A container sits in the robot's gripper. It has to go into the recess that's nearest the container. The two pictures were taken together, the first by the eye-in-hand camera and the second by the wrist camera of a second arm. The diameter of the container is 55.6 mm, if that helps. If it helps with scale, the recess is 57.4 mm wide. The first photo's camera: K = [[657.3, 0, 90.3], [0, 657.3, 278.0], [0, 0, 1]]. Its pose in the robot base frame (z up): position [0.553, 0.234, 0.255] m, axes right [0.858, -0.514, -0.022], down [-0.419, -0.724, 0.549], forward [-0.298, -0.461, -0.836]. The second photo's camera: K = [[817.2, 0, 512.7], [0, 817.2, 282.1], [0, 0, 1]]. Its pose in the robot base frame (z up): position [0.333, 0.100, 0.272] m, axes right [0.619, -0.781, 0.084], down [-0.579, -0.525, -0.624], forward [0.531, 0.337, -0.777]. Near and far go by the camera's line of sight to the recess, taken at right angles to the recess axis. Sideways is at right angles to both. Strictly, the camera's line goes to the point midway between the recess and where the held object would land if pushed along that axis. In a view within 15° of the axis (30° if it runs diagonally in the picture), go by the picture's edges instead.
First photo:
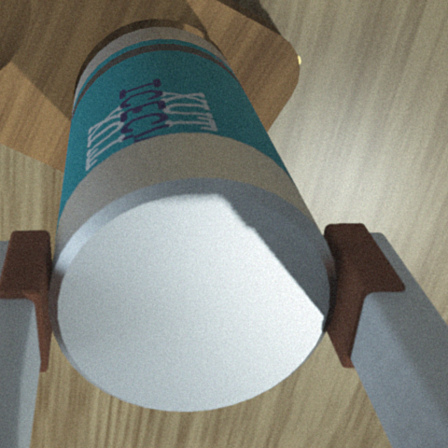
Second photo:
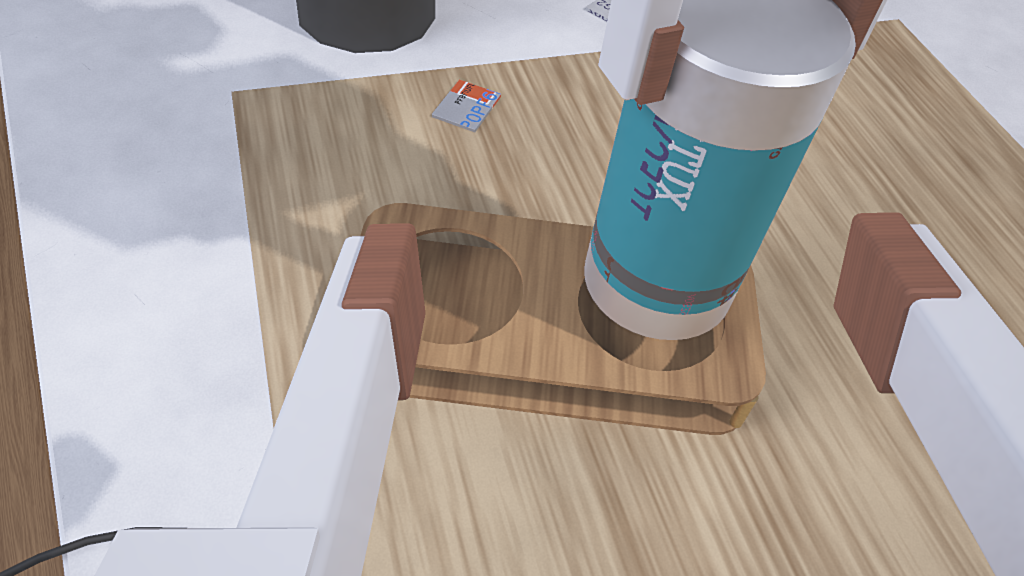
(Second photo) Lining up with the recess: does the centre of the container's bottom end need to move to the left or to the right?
Right

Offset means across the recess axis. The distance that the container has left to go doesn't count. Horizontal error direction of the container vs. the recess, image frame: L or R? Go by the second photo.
L

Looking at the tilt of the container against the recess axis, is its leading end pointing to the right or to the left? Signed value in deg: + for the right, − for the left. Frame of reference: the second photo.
0

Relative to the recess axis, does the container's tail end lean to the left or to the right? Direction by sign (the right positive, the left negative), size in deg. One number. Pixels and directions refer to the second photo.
0

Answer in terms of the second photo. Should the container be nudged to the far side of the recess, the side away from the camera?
No

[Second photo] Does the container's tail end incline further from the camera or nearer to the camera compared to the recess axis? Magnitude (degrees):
0°

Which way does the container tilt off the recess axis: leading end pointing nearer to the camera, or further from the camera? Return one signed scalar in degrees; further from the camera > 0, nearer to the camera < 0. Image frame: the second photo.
0
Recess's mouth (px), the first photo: [153, 103]
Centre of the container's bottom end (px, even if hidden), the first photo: [155, 111]
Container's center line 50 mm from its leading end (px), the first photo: [166, 174]
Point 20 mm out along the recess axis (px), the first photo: [157, 123]
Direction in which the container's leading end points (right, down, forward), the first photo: [0.02, -0.55, 0.83]
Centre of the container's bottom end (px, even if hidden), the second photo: [657, 281]
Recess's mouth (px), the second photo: [651, 308]
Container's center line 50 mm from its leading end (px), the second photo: [691, 186]
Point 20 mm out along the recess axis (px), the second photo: [663, 275]
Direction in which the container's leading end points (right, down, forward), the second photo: [-0.09, 0.62, 0.78]
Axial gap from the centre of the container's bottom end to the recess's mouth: 14.2 mm
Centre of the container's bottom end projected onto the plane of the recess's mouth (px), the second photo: [649, 304]
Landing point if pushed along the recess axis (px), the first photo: [153, 98]
